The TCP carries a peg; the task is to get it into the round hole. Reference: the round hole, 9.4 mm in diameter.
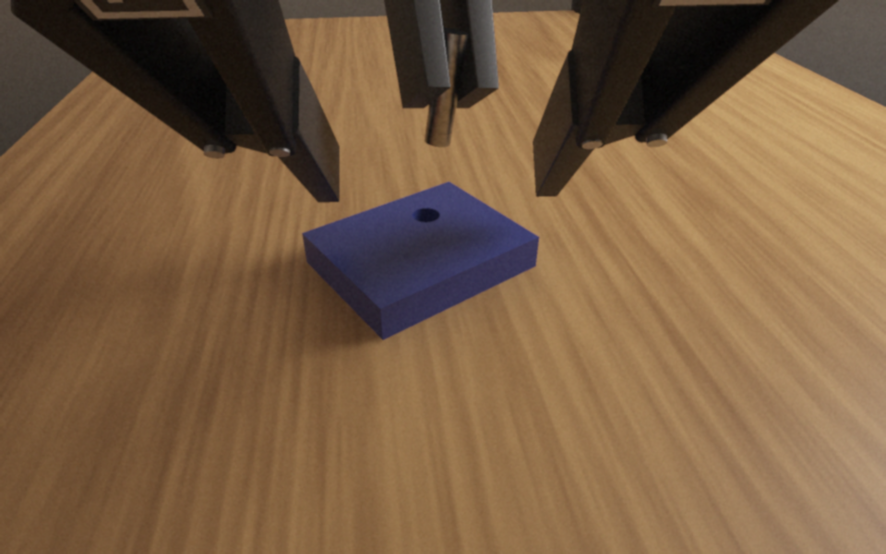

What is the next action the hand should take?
Tilt the peg's top 8 deg to the left and 3 deg toward the viewer, pivoting on its lower end. Shift the peg 3.9 mm to the left and 5.3 mm away from the viewer. Then slide it straight in.
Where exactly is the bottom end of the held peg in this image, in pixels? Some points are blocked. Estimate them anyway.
[437, 142]
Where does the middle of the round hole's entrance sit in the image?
[426, 215]
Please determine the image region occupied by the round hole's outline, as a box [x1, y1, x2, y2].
[412, 208, 440, 222]
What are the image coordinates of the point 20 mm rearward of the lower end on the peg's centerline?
[447, 75]
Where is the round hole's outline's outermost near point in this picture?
[426, 222]
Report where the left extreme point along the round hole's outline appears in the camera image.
[412, 215]
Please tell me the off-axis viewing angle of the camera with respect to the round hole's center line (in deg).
59
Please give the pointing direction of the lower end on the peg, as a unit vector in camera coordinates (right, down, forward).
[-0.15, 0.83, 0.54]
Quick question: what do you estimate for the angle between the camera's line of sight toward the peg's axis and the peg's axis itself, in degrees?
70
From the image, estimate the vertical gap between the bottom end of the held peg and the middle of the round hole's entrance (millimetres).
28.5
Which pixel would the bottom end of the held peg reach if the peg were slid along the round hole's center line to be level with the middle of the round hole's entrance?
[437, 223]
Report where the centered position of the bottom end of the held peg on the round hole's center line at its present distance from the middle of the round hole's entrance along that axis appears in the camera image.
[424, 135]
